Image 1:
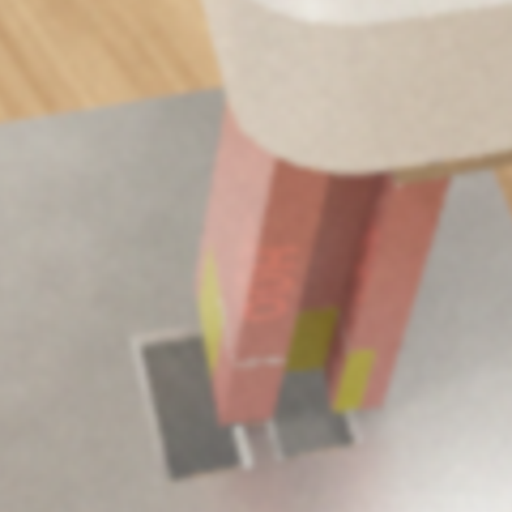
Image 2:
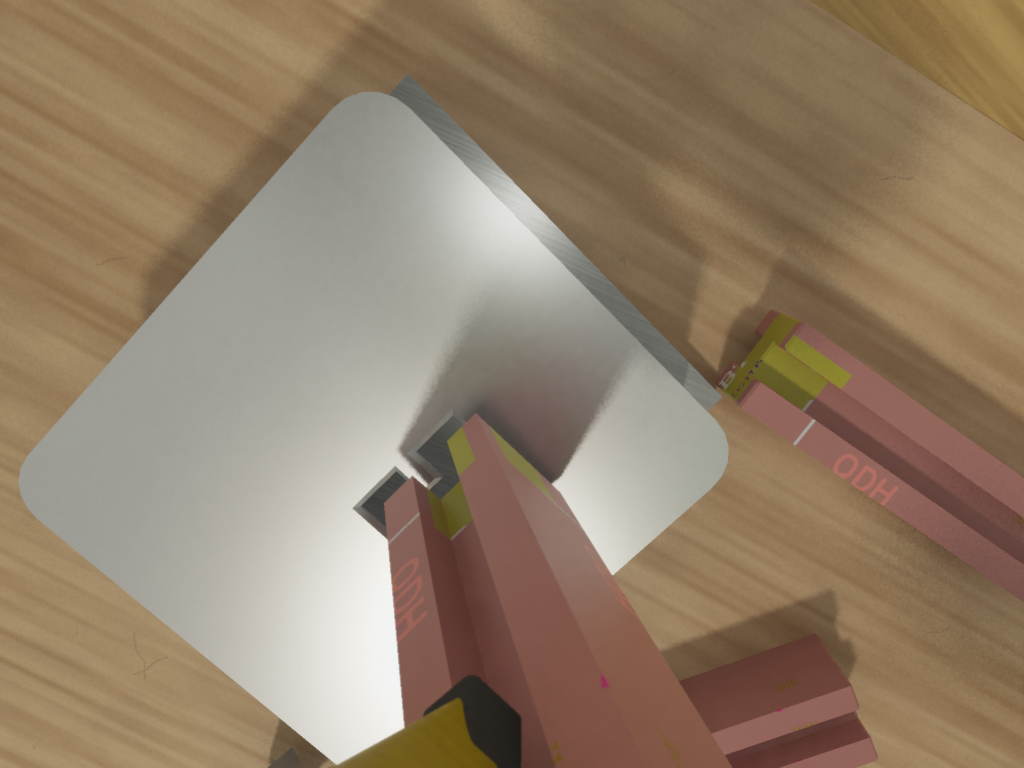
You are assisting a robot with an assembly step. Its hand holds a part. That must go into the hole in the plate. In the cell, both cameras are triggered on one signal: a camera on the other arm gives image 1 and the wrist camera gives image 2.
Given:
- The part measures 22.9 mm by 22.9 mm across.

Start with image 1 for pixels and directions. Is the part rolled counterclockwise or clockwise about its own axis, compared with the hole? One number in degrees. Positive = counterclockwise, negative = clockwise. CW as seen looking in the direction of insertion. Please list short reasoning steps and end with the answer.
Across its tip, its midline runs from (211, 355) to (361, 340)
Matched to the hole, that would run from (211, 356) to (360, 339)
So it's rolled about 2° clockwise
=> -2

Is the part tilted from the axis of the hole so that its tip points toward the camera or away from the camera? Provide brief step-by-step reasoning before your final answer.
Tip at (287, 347)
30 mm back along its center line: (316, 223)
If it were straight, that would be at (280, 194)
The difference has a component of 27.0 px toward the camera
At about 5.28 px/mm, that's 27.0 / 5.28 = 5.1 mm
Its rear end leans asin(5.1 / 30) = 10° that way, so its tip points away from the camera
=> away

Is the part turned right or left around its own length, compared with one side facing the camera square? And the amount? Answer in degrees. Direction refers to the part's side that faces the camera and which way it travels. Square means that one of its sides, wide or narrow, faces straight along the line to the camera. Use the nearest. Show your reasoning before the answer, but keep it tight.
Across its tip, its midline runs from (211, 355) to (361, 340)
Square to the camera, that would run from (212, 330) to (361, 365)
So it's rolled about 22° right
=> right, 22°

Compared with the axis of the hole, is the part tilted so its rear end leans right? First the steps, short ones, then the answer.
Tip at (287, 347)
30 mm back along its center line: (316, 223)
If it were straight, that would be at (280, 194)
The difference has a component of 33.5 px right
At about 7.56 px/mm, that's 33.5 / 7.56 = 4.4 mm
Its rear end leans asin(4.4 / 30) = 8° that way, so its tip points left
=> yes

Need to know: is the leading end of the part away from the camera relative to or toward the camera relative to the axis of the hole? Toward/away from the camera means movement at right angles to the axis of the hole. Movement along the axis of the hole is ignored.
away

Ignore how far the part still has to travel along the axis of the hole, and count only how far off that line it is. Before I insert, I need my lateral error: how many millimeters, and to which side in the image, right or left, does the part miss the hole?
6.3 mm, right

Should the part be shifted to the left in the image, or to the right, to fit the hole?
It should be shifted to the left.
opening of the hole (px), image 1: (244, 388)
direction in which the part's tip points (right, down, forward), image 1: [-0.17, 0.66, 0.74]
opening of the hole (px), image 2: (454, 508)
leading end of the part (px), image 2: (473, 496)
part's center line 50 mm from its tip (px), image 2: (537, 672)
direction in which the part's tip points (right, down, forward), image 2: [-0.20, -0.28, 0.94]
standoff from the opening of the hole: 6.1 mm
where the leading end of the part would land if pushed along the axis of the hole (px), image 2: (476, 484)
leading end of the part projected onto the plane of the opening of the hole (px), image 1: (288, 376)

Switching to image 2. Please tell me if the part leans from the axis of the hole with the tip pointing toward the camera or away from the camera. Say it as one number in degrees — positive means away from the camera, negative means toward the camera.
0
